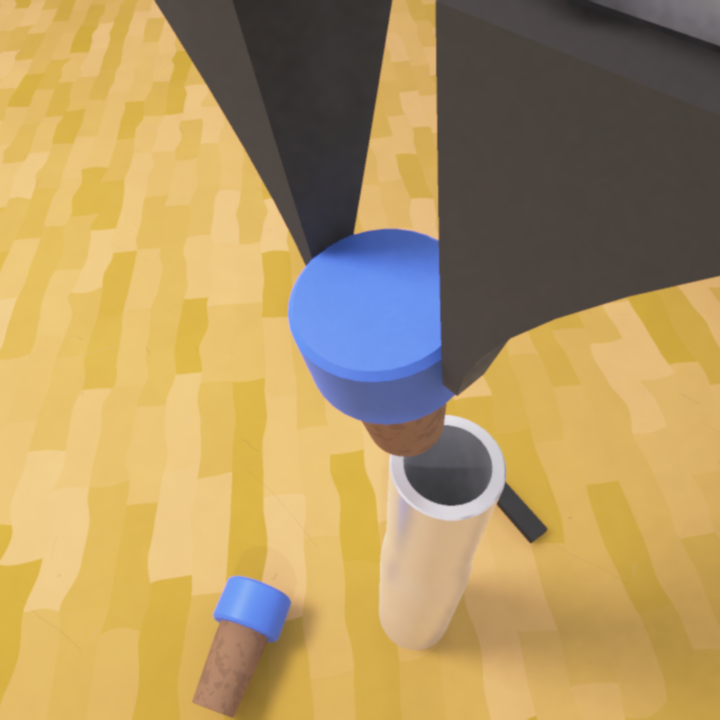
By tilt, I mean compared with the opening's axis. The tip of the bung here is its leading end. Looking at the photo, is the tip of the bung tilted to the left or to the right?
To the right.
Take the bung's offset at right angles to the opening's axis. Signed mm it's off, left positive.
9.8 mm
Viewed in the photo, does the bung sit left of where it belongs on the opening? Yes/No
Yes
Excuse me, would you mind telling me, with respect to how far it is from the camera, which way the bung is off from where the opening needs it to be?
Too far from the camera
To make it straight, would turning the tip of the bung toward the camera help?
Yes
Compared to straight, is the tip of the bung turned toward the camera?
No
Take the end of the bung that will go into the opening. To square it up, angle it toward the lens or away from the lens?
Toward the lens
